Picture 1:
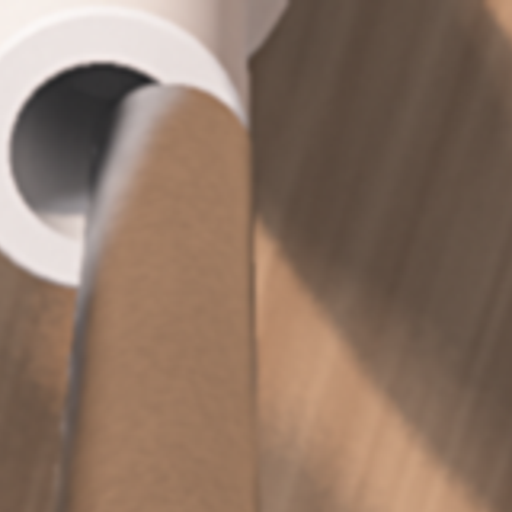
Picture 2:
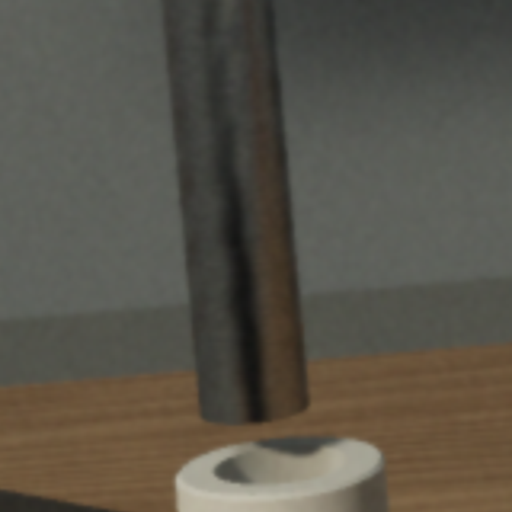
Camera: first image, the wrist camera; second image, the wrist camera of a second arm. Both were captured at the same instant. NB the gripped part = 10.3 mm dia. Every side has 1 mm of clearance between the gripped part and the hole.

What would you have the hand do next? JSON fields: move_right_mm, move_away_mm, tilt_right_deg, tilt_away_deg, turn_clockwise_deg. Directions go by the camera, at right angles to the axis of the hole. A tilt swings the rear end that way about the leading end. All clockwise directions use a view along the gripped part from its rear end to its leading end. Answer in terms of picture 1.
{"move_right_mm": -4.6, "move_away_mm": 1.3, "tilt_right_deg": 0, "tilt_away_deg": 1, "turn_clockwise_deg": 0}
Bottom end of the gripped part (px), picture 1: [172, 162]
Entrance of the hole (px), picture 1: [101, 154]
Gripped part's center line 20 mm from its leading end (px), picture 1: [167, 276]
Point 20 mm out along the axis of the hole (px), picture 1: [89, 267]
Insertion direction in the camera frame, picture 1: [0.05, -0.56, 0.83]
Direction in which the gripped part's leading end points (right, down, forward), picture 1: [0.05, -0.55, 0.83]
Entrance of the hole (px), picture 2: [280, 464]
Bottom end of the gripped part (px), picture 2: [255, 409]
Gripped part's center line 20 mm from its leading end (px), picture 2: [235, 196]
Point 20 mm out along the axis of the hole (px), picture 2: [262, 248]
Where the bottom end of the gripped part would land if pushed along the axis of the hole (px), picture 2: [259, 453]
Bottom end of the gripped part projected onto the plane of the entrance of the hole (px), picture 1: [173, 140]
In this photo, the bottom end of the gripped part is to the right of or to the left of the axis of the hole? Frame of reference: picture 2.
Left
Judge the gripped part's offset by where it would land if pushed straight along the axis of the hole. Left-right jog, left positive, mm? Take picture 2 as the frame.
-1.9 mm
